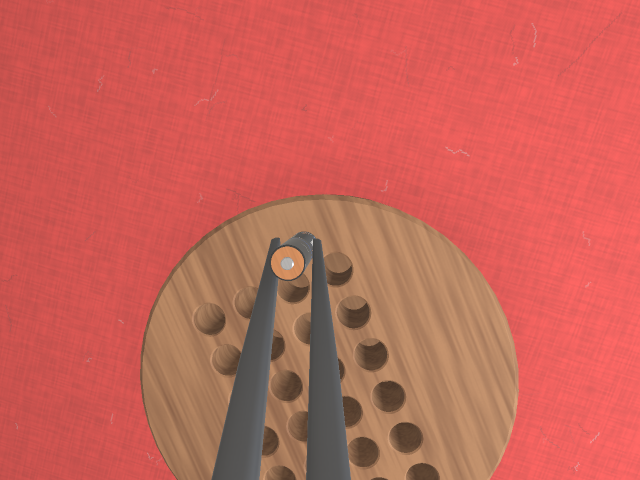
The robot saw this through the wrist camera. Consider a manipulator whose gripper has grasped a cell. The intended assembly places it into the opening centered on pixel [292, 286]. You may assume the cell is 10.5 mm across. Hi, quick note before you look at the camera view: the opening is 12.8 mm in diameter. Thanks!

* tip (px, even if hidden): (304, 244)
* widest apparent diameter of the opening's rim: 33 px
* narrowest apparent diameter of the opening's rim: 32 px
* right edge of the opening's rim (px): (308, 287)
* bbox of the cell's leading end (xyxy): [291, 231, 317, 257]
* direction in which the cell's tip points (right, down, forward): [0.07, -0.11, 0.99]
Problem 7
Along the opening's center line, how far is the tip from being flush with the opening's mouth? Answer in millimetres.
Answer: Unclear from nearly end-on: probably 0 to 11 mm. A side view would settle it.
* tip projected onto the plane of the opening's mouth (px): (304, 244)
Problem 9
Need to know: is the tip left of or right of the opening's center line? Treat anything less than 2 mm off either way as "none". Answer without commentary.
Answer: right
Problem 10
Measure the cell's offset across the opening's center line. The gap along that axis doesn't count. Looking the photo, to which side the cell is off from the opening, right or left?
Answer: Right
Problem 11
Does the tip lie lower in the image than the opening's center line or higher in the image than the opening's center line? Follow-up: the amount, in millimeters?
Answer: higher, 16 mm
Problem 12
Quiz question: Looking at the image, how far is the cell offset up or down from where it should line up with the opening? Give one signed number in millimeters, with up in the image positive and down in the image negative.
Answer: +16 mm
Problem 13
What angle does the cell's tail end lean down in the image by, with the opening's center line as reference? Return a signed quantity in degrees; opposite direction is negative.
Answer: 0
